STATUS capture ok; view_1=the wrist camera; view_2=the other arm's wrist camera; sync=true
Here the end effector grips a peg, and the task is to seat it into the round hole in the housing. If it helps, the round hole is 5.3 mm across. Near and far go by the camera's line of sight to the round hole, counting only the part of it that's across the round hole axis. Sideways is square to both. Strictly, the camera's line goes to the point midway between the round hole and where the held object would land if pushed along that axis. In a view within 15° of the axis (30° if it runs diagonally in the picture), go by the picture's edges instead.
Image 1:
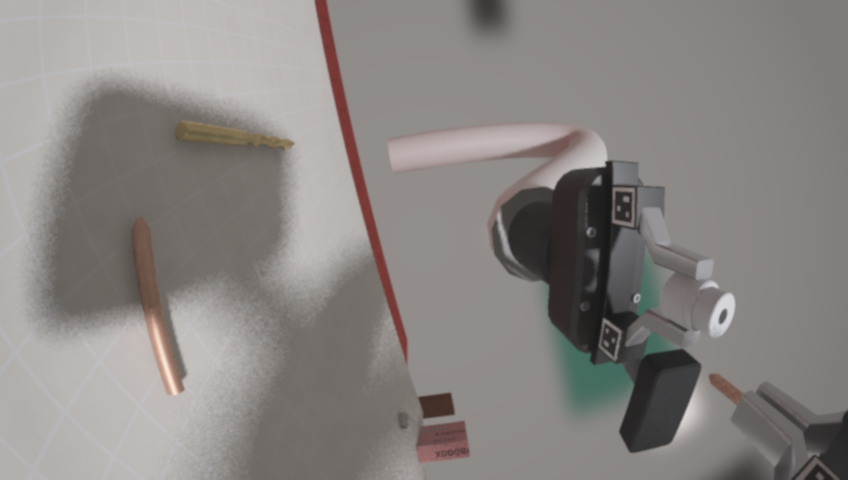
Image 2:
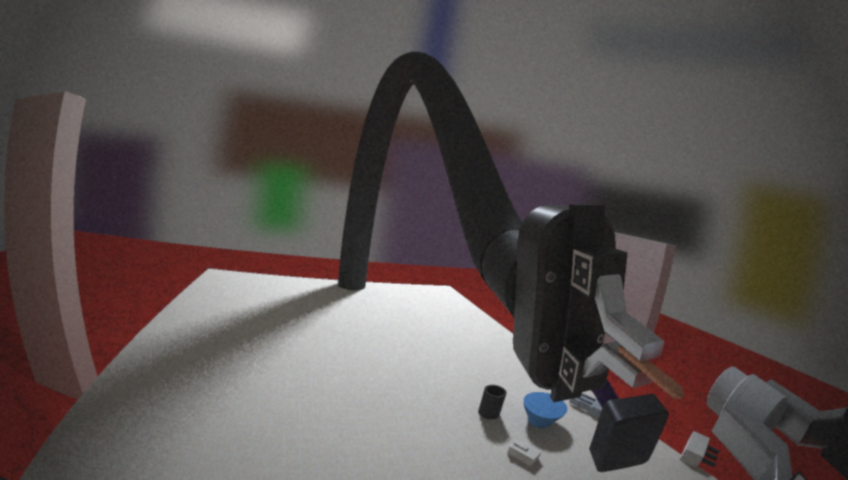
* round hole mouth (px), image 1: x=723, y=316
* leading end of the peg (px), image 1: x=709, y=375
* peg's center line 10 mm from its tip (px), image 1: x=728, y=389
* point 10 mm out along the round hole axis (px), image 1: x=745, y=327
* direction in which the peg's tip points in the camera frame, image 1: [-0.01, -0.19, 0.98]
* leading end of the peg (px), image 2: x=682, y=396
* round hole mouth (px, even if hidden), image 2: x=721, y=386
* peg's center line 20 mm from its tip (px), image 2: x=644, y=365
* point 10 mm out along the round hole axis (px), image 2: x=703, y=372
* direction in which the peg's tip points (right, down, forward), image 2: [0.04, 0.15, -0.99]
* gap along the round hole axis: 0.2 mm
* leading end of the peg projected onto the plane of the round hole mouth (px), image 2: x=682, y=396
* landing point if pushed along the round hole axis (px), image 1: x=709, y=374
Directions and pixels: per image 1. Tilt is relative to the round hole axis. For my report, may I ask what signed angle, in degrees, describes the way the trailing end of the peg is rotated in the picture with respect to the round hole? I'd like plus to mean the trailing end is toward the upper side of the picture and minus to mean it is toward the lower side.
-2°
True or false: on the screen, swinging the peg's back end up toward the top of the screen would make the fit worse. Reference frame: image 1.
False
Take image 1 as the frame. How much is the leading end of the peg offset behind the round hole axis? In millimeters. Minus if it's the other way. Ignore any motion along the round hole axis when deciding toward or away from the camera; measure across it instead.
12.0
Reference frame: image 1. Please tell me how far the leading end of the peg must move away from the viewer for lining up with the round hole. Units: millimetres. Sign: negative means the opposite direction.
-12.0
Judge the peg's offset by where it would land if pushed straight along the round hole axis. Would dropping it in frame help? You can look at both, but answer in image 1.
No
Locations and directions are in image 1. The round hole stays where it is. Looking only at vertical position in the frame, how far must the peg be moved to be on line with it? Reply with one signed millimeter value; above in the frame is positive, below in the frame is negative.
+18.2 mm
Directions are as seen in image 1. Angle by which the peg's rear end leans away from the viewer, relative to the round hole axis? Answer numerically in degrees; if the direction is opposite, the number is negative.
-1
